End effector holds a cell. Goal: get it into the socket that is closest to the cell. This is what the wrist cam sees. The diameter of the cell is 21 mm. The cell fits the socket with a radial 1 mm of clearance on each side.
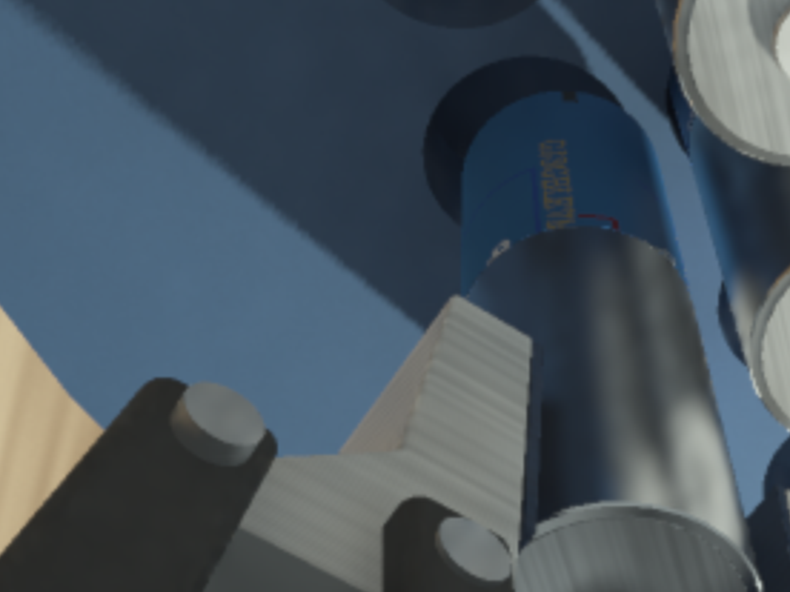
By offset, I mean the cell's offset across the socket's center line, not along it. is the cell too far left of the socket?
no

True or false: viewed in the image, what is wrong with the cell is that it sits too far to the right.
True

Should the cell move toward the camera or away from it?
toward

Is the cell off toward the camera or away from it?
away

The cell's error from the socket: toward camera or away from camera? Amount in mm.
Away from camera, 1.1 mm.
